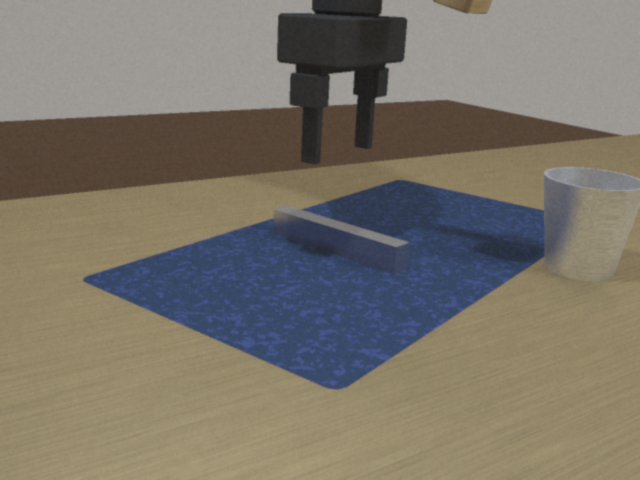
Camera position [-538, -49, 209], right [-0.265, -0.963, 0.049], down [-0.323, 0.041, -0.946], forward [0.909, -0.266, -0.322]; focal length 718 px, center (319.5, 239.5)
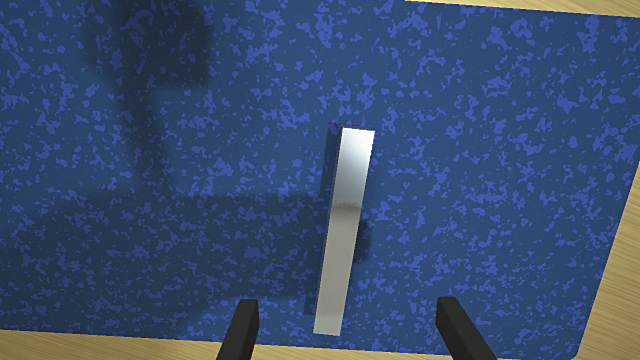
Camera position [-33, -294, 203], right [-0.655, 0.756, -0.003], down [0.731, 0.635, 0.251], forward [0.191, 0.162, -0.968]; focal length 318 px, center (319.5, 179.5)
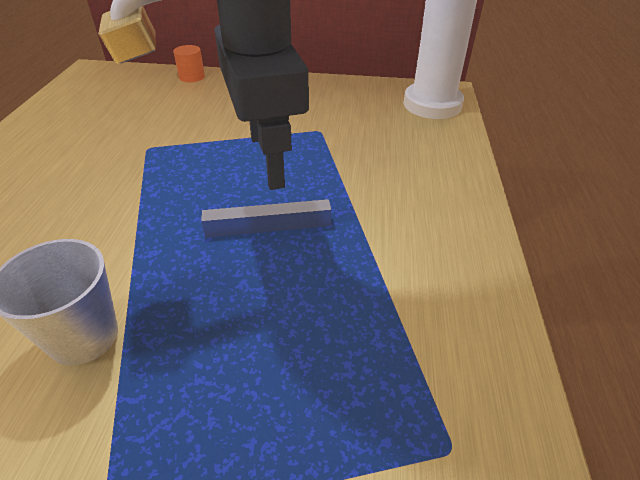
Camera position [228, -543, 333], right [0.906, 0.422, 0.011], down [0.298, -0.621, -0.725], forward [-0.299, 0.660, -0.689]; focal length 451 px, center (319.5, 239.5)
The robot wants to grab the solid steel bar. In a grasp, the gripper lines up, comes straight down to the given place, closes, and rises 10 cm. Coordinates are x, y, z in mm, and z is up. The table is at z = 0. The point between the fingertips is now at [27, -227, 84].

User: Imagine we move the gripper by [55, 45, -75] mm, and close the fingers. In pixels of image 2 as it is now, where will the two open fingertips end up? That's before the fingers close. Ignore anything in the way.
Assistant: [279, 329] and [386, 328]

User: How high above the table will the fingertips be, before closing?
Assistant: 9 mm

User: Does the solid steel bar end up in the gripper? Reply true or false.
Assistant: false

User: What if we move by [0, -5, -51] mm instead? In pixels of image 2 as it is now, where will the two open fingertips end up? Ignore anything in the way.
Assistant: [269, 251] and [399, 249]

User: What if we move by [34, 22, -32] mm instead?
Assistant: [262, 336] and [398, 335]

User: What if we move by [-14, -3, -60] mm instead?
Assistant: [288, 229] and [414, 227]

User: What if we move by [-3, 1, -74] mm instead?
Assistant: [284, 237] and [400, 235]
